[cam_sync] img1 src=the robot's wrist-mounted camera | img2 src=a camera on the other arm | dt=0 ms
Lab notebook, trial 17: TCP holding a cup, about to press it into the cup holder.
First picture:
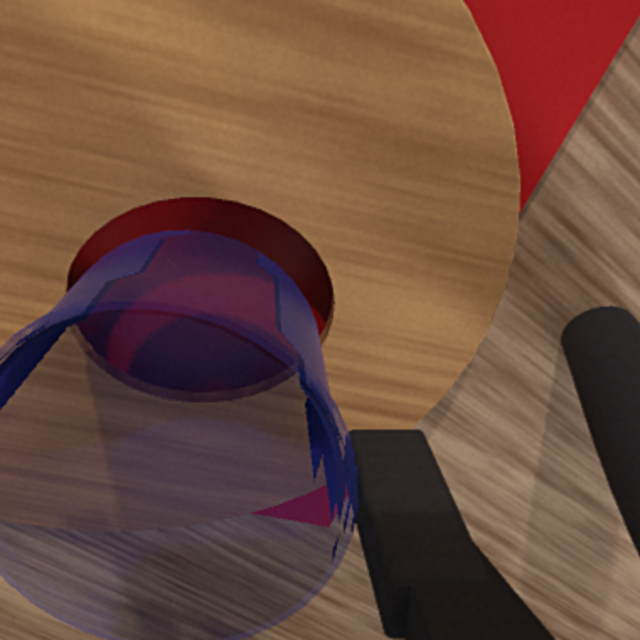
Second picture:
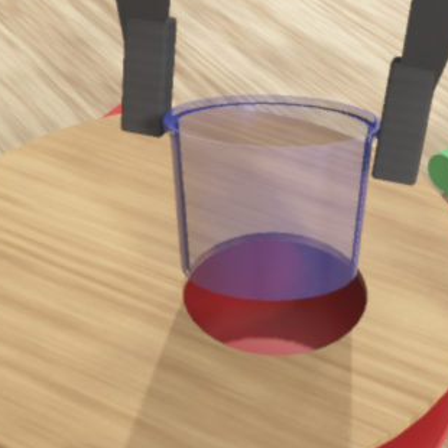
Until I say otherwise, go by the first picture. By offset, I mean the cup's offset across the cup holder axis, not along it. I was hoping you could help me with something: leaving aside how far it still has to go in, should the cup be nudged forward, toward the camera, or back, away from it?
forward
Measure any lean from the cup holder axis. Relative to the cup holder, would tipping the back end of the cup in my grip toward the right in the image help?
Yes
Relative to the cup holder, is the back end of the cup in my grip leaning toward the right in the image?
No
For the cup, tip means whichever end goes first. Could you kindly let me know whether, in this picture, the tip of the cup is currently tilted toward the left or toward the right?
The tip is tilted toward the right.
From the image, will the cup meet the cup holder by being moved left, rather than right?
No
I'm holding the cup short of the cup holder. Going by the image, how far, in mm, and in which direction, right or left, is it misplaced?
1.4 mm, left
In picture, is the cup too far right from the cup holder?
No
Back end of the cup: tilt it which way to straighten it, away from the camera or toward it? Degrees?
Away from the camera, 17°
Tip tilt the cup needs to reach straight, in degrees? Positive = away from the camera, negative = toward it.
-17°
